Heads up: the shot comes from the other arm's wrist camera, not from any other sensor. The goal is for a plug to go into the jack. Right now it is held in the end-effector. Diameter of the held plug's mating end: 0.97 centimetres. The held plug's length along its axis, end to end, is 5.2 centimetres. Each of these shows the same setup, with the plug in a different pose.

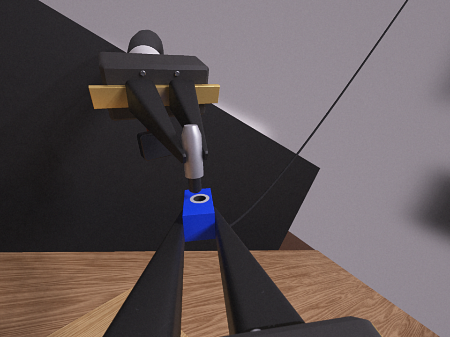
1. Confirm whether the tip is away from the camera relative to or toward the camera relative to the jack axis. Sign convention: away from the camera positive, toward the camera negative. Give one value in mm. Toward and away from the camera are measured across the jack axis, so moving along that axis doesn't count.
-1.0

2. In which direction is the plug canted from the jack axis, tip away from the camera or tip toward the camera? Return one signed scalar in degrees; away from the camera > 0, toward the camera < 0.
0
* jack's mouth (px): (199, 198)
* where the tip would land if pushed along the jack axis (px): (196, 199)
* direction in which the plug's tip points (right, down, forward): [0.02, 0.94, 0.35]

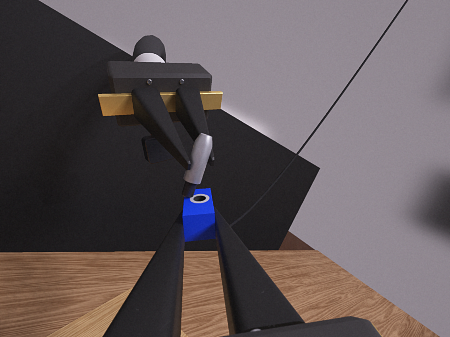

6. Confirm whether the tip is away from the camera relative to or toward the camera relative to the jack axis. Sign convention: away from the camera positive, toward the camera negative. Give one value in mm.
3.4

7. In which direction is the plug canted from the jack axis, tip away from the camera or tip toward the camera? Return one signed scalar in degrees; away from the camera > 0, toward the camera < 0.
-5
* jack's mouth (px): (199, 198)
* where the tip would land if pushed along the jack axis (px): (187, 197)
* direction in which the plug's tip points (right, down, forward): [-0.32, 0.93, 0.19]

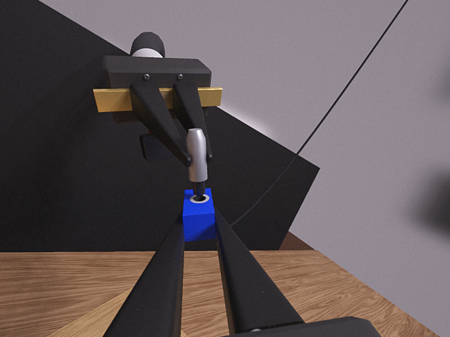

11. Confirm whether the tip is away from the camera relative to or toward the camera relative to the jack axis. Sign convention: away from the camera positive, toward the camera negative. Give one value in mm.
0.0

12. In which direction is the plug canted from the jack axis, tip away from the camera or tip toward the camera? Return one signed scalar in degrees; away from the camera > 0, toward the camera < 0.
0
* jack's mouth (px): (199, 198)
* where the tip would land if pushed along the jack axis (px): (199, 198)
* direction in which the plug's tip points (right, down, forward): [0.02, 0.94, 0.35]

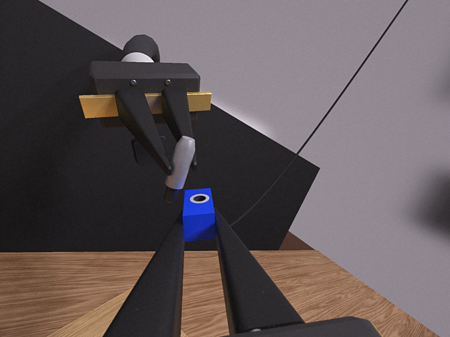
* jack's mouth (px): (199, 198)
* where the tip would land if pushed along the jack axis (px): (169, 201)
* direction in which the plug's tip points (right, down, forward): [-0.34, 0.90, 0.28]

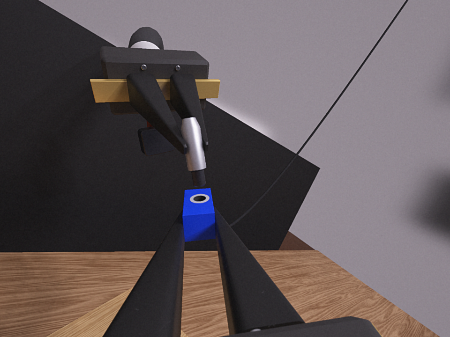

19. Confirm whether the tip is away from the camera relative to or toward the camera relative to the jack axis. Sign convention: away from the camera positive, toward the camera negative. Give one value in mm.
-2.1

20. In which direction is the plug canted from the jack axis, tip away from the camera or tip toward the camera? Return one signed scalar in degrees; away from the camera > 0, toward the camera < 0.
-10
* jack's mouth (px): (199, 198)
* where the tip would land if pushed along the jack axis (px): (200, 199)
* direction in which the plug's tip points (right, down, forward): [0.13, 0.97, 0.18]

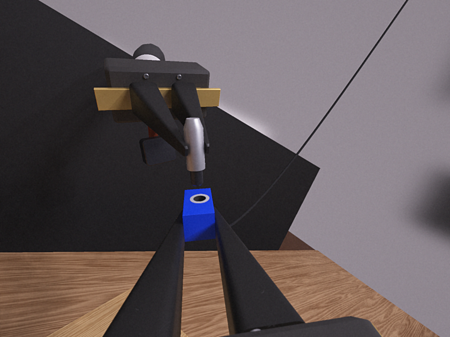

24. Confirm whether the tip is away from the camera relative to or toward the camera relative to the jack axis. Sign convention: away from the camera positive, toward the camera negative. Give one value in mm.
2.6

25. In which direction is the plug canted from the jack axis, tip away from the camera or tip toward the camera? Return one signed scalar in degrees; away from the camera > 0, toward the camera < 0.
0
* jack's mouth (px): (199, 198)
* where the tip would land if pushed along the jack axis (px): (198, 197)
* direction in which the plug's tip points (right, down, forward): [0.02, 0.94, 0.35]

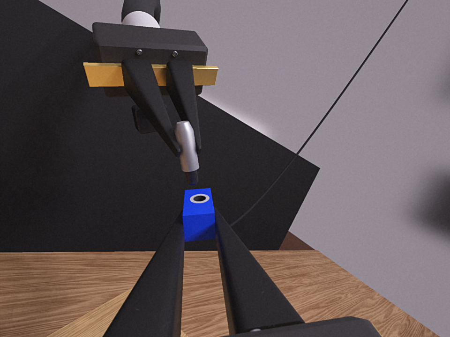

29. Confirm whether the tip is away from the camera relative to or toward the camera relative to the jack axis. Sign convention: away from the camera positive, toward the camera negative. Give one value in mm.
13.4

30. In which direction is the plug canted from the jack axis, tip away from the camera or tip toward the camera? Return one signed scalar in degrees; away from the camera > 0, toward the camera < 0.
2
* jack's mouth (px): (199, 198)
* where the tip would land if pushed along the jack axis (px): (193, 191)
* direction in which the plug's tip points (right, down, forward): [0.09, 0.92, 0.38]

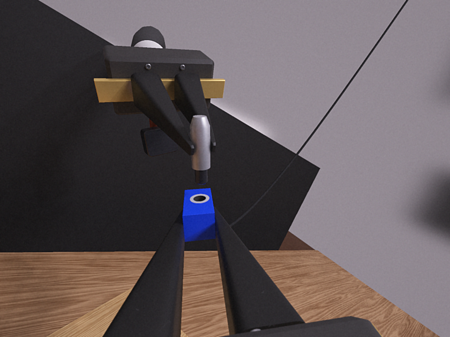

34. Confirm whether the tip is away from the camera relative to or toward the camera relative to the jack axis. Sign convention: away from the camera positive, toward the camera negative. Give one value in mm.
0.5

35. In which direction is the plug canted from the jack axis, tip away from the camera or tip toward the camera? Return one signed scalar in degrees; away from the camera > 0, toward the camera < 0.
4
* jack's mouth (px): (199, 198)
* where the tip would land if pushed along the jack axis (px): (202, 197)
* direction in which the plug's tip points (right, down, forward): [-0.02, 0.91, 0.40]
